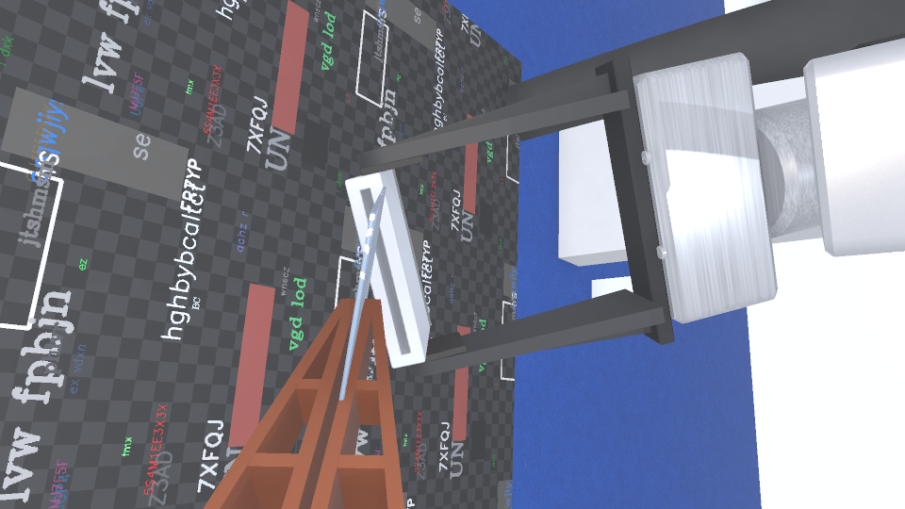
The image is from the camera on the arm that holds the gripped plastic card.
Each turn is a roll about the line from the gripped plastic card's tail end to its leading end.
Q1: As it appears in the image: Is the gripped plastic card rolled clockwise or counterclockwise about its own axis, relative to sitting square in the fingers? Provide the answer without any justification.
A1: clockwise
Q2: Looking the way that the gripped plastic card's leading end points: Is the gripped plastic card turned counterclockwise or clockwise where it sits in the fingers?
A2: clockwise
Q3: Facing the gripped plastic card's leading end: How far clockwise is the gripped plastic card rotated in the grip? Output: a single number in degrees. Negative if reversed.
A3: -10
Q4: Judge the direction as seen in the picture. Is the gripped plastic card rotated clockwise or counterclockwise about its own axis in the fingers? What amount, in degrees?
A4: clockwise, 10°
